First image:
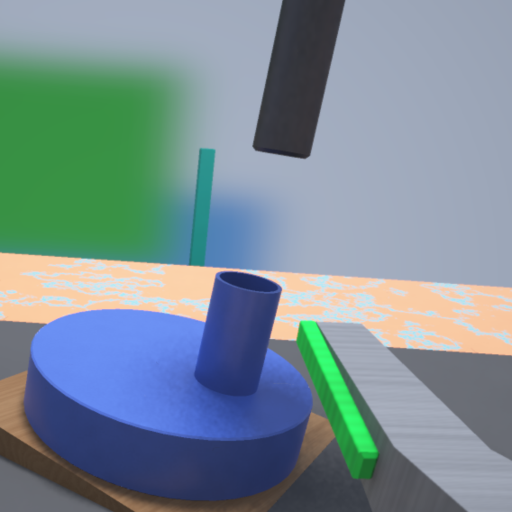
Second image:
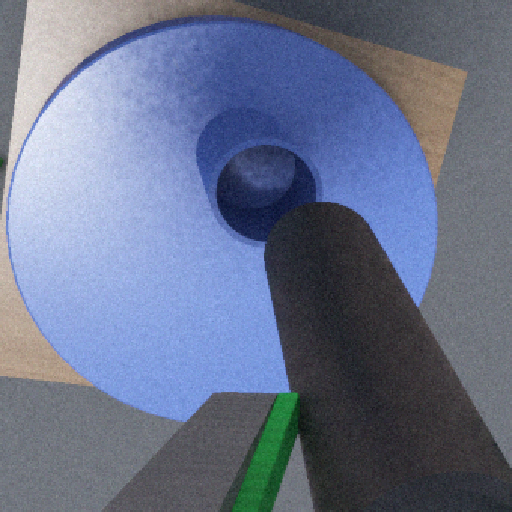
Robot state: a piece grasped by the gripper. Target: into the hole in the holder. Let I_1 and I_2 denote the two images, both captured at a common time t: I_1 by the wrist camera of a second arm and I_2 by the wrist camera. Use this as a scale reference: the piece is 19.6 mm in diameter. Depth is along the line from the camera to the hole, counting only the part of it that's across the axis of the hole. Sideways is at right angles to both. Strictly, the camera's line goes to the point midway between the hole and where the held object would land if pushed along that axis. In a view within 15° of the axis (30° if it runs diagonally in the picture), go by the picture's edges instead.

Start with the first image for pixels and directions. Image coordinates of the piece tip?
(280,154)
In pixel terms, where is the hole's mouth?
(248,281)
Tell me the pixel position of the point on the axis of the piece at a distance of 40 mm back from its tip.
(306,32)
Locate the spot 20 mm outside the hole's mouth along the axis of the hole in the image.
(260,229)
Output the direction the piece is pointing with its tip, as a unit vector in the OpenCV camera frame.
[-0.16, 0.96, 0.21]
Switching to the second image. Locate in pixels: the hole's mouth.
(267,194)
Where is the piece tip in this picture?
(321,254)
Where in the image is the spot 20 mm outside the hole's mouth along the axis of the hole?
(281,218)
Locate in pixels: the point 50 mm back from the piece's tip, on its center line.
(373,390)
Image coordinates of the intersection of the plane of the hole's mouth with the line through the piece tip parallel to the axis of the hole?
(279,189)
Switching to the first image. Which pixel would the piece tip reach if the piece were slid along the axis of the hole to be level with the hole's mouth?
(249,284)
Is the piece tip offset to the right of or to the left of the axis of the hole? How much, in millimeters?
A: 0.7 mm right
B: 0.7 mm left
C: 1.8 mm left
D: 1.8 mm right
A
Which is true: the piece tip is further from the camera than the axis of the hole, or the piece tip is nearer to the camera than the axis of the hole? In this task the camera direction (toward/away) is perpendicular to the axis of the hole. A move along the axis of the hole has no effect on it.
nearer
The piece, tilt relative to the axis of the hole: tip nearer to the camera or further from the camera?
nearer
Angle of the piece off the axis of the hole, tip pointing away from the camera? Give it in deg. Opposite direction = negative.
-4.0
